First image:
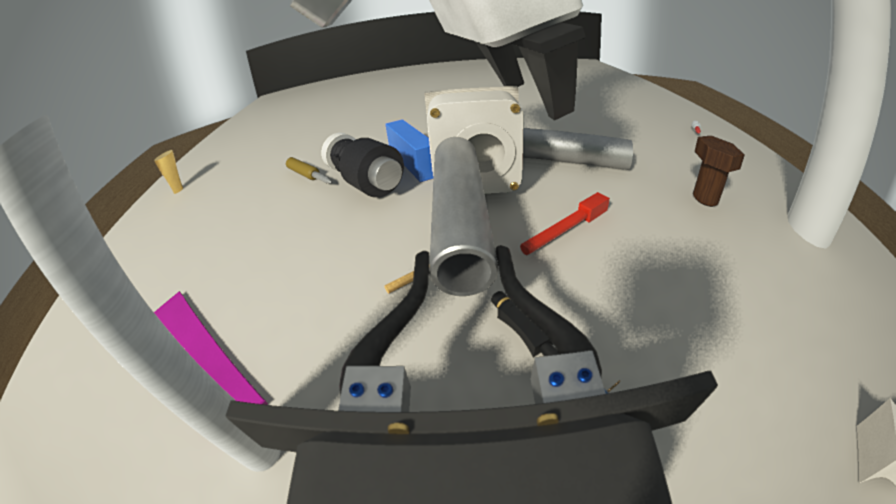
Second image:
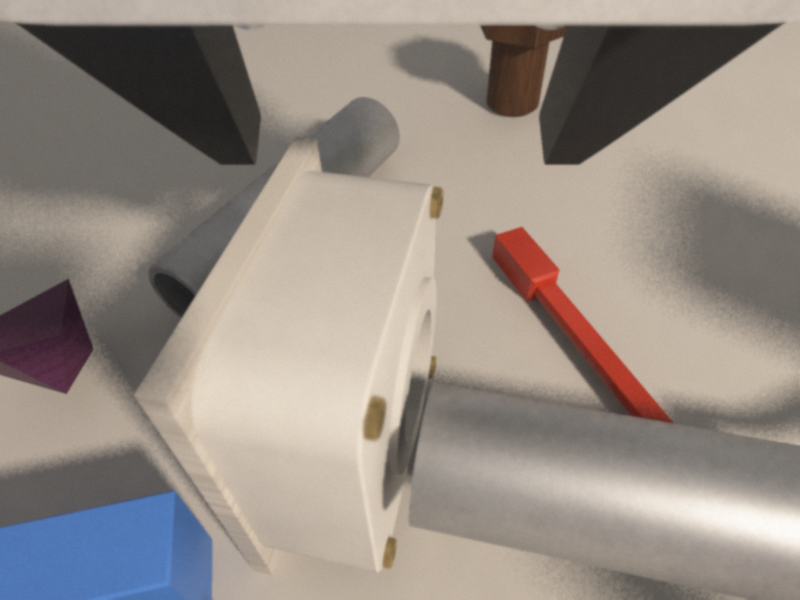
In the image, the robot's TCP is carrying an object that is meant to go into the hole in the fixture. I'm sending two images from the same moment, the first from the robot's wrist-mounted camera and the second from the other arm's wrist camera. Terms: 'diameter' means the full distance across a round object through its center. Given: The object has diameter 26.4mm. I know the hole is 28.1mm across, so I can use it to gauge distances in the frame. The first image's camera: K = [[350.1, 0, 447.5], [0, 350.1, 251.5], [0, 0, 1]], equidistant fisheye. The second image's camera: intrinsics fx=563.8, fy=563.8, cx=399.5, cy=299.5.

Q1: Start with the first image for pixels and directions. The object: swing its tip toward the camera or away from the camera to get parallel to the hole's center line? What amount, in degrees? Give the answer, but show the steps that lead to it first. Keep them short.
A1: If it were straight, the object would be seen about 24° from end-on
It's seen about 24° from end-on
Its tail end leans 24 - 24 = 0°
Answer: 0°
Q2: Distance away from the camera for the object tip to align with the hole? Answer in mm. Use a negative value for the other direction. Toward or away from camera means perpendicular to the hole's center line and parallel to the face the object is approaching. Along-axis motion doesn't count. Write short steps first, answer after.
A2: The first image: tip at [455, 155], hole at [483, 153]
The second image: tip at [423, 452], hole at [419, 374]
Let g be the gap along the axis, d the offset away from the first image's camera, and s the offset to the right in the first image
s ≈ -17.9 mm
In the first image it looks -2.8 mm out along the axis: 0.41 g + 0.91 d + 0.09 s = -2.8
In the second image it looks 3.1 mm out along the axis: 0.99 g + 0.1 d + 0.05 s = 3.1
Solving: g = 4.4 mm, d = -3.3 mm
Answer: 3.3
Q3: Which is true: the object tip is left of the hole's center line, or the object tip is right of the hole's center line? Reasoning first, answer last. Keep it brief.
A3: Tip at [455, 155], hole at [483, 153]
Gap along the axis ≈ 4.4 mm
Pushed straight in, it lands at [455, 153]
Its miss has a component of 27.7 px left
Scale that way ≈ 1.55 px/mm
Offset = 27.7 / 1.55 = 17.9 mm
Answer: left
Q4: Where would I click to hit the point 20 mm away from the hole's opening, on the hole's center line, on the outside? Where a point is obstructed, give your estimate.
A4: [486, 166]
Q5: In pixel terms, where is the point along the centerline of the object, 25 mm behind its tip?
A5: [456, 173]
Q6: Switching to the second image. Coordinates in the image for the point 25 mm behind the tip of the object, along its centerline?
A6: [558, 478]
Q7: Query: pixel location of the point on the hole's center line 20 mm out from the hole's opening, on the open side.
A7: [514, 391]
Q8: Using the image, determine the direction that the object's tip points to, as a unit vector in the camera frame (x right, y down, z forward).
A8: [-0.98, -0.15, 0.16]
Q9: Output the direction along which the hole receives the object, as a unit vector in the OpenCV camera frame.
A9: [-0.98, -0.15, 0.16]
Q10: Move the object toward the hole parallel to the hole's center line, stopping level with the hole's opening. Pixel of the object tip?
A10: [400, 447]
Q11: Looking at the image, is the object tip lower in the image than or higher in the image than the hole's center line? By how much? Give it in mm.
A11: lower, 14.8 mm
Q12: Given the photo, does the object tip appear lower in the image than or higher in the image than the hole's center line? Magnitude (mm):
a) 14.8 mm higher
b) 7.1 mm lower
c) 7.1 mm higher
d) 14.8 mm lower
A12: d
